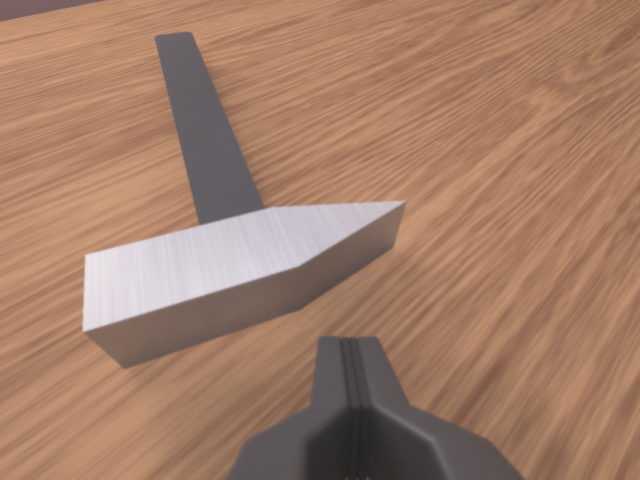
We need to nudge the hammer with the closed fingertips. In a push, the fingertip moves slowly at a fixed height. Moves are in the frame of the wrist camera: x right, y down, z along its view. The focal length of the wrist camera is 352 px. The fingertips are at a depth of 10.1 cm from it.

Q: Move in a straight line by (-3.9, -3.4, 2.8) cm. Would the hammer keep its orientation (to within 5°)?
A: Yes

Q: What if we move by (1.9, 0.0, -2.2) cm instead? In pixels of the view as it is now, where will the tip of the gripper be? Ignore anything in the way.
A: (440, 403)

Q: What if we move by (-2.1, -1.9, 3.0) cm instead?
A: (285, 288)

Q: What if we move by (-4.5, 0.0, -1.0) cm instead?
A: (173, 382)
